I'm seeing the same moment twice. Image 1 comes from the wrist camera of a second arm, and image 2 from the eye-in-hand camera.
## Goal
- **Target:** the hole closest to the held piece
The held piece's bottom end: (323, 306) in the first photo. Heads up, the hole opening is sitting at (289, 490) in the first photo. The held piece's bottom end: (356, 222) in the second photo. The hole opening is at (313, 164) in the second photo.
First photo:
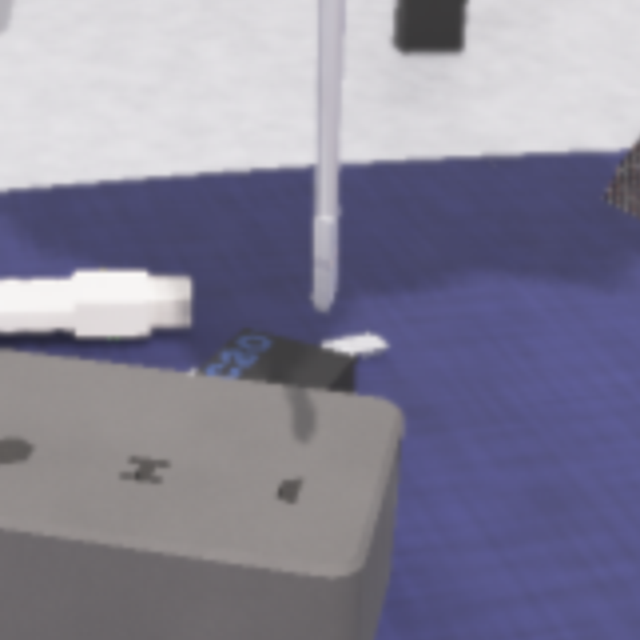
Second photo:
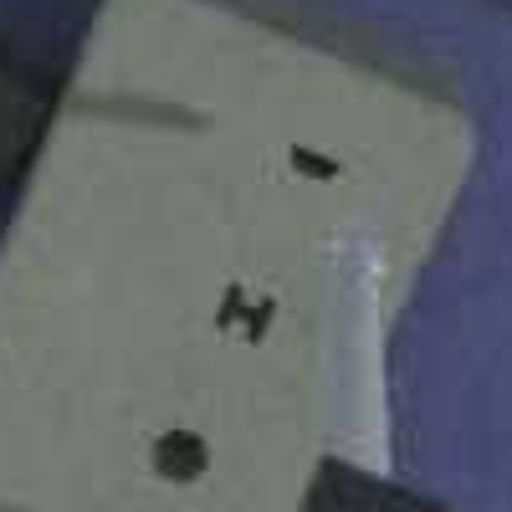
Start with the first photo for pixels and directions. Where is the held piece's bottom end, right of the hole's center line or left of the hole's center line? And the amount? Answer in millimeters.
3.0 mm right

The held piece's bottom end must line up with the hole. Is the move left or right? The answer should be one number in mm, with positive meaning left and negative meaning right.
3.0

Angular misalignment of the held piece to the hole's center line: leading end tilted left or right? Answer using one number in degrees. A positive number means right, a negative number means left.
1.5

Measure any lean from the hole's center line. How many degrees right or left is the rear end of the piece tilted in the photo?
1.5° left.

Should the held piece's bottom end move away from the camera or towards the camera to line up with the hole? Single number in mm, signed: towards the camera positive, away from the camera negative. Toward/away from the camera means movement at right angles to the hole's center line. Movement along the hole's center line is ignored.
-3.3

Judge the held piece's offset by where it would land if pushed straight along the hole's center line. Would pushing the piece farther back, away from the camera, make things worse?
No

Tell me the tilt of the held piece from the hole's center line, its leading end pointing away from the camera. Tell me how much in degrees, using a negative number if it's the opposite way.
-1.5

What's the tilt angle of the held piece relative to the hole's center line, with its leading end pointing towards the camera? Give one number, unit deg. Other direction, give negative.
1.5
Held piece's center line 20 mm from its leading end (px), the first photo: (328, 138)
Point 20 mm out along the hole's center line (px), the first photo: (295, 346)
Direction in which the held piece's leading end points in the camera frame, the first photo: [-0.02, 0.85, 0.52]
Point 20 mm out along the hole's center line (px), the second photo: (313, 220)
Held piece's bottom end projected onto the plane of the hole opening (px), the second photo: (350, 145)
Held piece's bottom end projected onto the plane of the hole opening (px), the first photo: (312, 506)

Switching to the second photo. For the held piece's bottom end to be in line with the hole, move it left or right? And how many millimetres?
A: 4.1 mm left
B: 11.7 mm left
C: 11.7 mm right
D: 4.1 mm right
A

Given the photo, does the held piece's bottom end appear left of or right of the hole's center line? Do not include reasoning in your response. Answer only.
Right

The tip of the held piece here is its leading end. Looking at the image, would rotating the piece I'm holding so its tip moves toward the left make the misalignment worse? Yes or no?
No

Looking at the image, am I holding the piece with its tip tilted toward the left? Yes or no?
No
